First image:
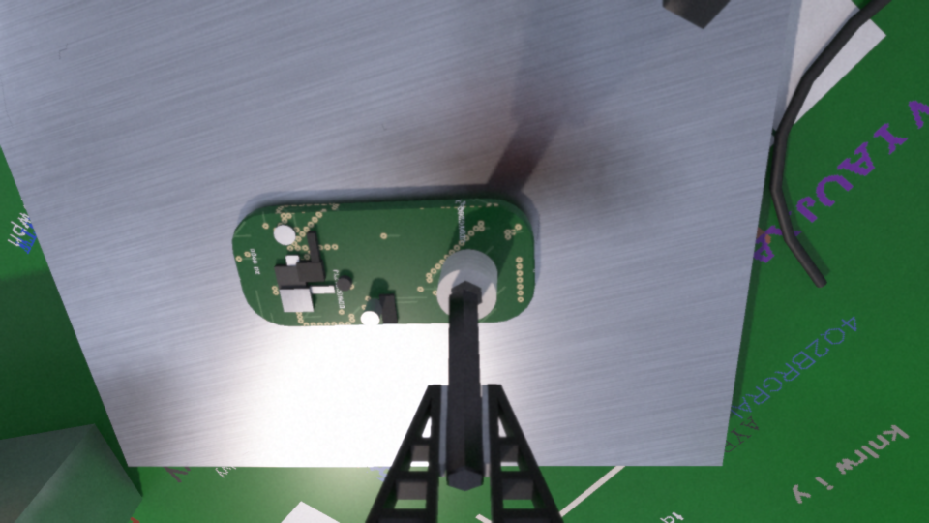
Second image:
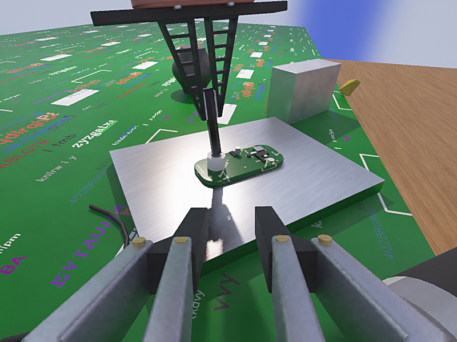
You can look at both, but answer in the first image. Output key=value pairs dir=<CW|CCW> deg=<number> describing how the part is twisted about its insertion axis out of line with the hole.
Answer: dir=CW deg=4
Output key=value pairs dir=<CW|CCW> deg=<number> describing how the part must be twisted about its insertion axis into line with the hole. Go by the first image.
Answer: dir=CCW deg=4
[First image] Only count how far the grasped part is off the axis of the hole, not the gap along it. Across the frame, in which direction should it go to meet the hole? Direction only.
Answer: right
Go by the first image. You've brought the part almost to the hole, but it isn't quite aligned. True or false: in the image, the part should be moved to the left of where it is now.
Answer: False
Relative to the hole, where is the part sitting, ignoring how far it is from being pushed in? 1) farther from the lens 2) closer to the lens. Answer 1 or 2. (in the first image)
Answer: 1
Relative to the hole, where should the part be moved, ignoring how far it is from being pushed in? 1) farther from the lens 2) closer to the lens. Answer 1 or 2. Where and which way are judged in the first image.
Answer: 2
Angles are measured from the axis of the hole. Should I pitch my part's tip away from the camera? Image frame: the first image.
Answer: Yes.
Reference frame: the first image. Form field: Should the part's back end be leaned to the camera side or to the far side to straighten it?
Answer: The back end should be leaned 10° to the camera side.
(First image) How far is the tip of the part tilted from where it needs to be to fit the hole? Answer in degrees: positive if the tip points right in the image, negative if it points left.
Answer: -5°
